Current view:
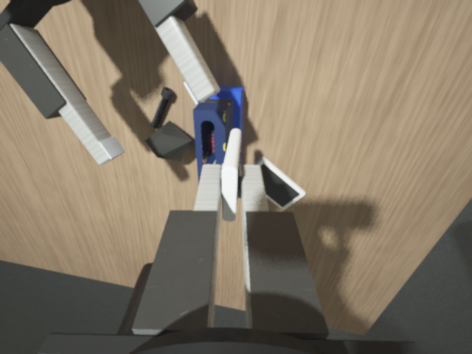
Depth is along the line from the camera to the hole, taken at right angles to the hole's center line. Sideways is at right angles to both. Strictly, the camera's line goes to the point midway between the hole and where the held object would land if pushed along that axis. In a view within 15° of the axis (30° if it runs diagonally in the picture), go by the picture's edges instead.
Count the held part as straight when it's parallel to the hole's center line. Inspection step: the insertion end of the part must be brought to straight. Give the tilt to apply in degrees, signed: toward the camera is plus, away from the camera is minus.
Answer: 5.2°

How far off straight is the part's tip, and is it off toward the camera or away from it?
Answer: 5.2°, away from the camera

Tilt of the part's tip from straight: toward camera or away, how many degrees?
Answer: Away, 5.2°

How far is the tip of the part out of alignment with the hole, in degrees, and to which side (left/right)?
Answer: 3.5 degrees, left

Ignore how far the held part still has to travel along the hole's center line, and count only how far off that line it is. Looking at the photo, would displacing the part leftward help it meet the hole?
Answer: Yes
